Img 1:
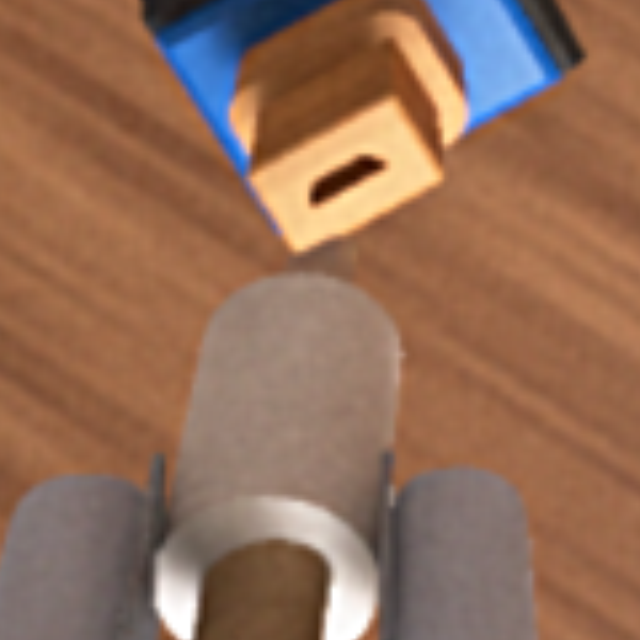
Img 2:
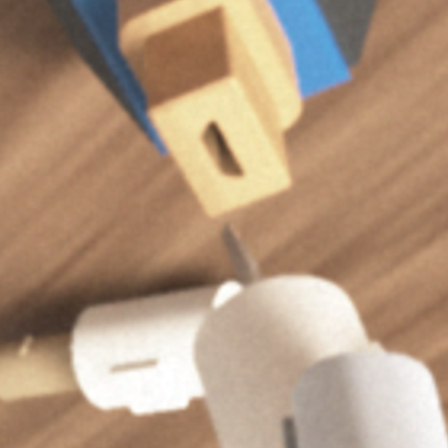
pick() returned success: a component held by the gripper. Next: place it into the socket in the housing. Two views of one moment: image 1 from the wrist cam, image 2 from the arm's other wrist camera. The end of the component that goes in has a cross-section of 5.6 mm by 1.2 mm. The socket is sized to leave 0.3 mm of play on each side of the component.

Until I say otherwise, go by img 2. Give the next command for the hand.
Swing the component's back end 10° to the left and 6° toward the viewer, pivoting on its tip. Move the component 2 mm toward the viewer. Then slide it straight in.

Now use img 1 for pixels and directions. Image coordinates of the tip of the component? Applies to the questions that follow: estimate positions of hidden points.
[318, 250]

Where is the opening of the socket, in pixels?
[344, 177]

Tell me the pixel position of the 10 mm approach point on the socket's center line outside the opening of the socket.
[340, 239]

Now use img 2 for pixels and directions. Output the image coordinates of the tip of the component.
[235, 244]

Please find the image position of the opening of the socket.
[220, 152]

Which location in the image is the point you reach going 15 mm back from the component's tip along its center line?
[291, 383]

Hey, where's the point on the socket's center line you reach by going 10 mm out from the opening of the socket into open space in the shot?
[229, 227]

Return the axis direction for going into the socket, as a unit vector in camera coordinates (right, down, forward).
[0.00, -0.62, 0.78]

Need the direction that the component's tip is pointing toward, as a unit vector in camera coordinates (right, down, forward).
[-0.19, -0.66, 0.72]

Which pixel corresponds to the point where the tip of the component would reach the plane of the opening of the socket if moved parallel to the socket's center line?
[226, 167]

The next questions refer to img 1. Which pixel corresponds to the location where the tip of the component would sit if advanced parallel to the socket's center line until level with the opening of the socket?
[323, 187]

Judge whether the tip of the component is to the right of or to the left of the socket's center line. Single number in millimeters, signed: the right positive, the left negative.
-1
